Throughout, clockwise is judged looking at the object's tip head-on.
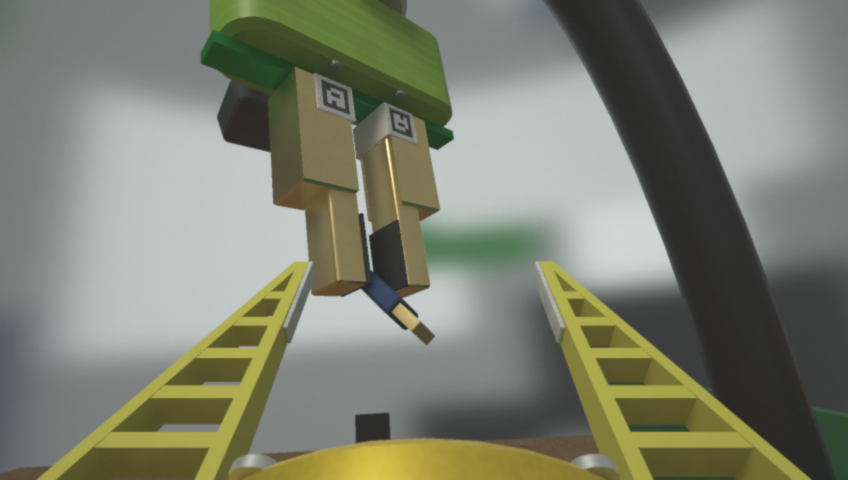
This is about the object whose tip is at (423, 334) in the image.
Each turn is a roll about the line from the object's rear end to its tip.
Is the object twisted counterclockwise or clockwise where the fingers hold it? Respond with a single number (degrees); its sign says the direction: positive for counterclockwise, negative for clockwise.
-31

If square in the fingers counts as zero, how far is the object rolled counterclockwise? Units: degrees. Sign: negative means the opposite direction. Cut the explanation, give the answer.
-31
